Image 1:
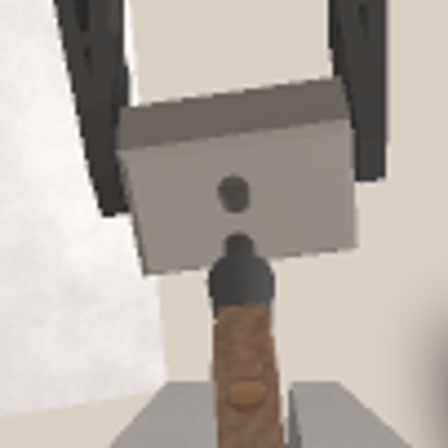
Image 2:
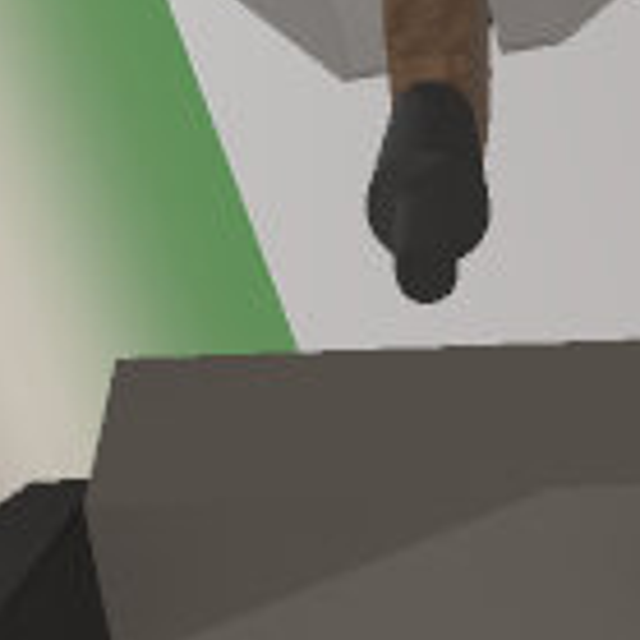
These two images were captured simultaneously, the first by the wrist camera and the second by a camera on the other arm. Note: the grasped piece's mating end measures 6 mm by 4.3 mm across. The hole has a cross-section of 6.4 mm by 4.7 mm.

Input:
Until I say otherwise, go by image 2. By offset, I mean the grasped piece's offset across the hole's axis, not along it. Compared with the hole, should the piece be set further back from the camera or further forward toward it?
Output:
Further back

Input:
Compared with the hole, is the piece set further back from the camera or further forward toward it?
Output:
Further forward

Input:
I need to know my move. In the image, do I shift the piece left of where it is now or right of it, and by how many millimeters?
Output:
Right of it, 1 mm
